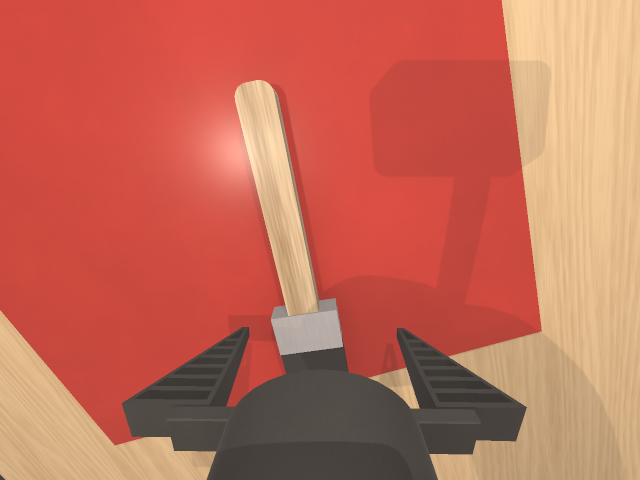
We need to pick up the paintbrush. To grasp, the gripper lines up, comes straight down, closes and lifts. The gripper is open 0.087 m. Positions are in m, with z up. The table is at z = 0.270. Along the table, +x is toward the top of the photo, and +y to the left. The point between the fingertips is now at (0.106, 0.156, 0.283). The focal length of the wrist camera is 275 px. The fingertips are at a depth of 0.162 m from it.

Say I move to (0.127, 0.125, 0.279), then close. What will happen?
A finger hits the paintbrush on the way in.
